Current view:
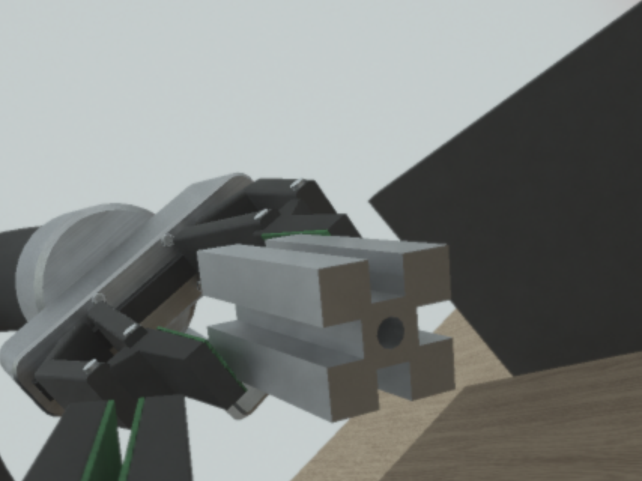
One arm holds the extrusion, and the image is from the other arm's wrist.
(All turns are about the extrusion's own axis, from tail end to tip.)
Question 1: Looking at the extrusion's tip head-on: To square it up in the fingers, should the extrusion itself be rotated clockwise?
No
